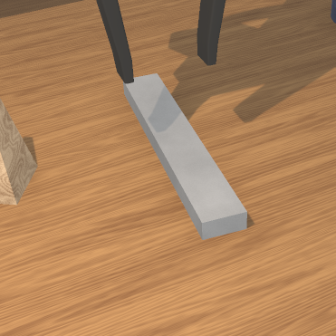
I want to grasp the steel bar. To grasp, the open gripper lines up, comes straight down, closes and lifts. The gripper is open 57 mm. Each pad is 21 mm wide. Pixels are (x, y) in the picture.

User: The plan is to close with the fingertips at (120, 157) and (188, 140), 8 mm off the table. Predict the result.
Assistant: A finger hits the steel bar on the way in.
